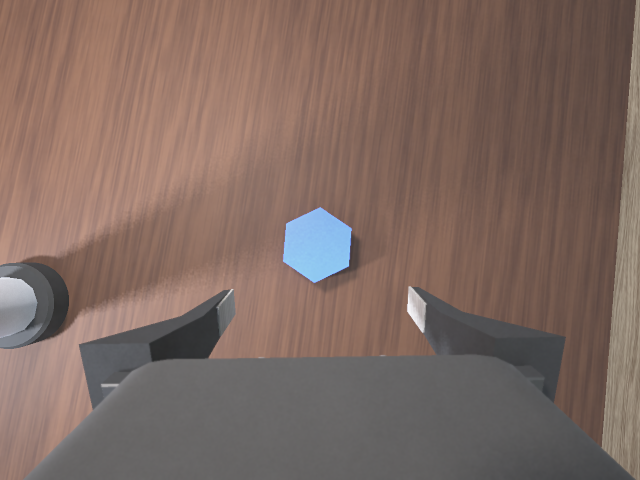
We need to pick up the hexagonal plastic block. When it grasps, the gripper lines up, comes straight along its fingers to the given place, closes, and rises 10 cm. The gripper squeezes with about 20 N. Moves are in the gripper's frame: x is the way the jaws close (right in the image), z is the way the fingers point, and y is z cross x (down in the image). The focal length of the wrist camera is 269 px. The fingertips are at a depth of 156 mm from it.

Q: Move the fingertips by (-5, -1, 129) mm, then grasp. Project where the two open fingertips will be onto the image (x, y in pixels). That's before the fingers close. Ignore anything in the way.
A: (268, 248) and (363, 246)

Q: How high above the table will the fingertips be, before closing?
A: 22 mm

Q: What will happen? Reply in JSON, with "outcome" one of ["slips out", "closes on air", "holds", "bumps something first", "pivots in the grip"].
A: {"outcome": "holds"}
